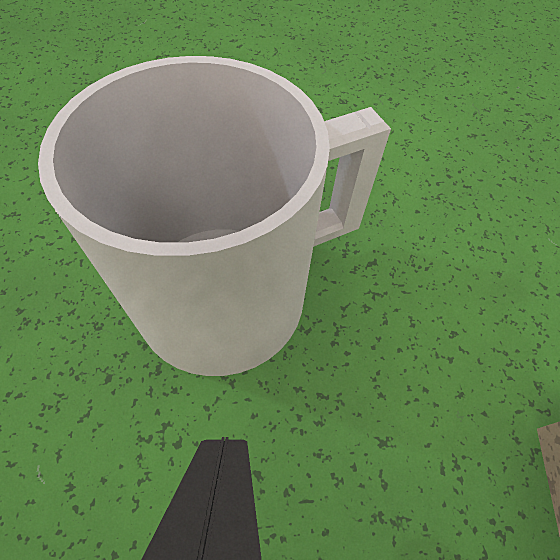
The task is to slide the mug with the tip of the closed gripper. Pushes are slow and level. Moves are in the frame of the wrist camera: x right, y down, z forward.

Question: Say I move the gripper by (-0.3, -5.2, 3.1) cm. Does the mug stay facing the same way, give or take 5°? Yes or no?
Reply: Yes
